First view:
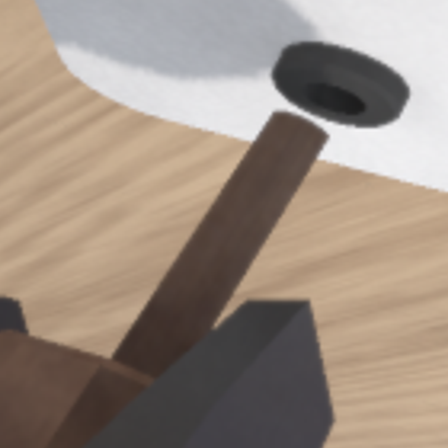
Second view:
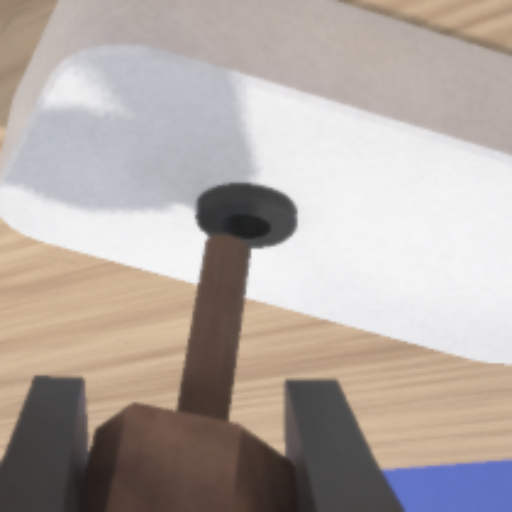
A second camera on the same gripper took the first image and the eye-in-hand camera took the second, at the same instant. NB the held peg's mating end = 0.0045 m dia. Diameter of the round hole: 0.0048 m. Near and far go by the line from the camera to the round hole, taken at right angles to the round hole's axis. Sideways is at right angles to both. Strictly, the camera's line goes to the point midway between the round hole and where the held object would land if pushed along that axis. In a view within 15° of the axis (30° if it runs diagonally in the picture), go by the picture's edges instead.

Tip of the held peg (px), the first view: (301, 125)
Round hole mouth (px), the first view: (334, 99)
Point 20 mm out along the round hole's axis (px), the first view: (186, 394)
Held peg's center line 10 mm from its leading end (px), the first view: (214, 261)
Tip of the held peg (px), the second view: (228, 246)
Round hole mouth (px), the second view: (245, 226)
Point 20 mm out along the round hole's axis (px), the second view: (245, 451)
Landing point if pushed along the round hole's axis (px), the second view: (228, 226)
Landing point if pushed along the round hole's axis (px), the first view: (315, 98)

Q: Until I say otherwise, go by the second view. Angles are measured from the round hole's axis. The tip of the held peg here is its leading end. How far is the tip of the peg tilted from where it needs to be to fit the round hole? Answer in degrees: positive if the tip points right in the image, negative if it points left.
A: +7°

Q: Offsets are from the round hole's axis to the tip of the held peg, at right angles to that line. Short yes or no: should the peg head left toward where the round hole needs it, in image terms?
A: No

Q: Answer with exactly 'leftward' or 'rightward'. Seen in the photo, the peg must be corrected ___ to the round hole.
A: rightward

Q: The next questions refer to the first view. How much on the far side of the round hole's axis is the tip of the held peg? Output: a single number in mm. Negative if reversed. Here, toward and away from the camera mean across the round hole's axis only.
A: 1.1

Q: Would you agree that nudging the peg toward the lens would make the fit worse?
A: No

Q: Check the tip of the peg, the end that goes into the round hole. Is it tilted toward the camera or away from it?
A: Toward the camera
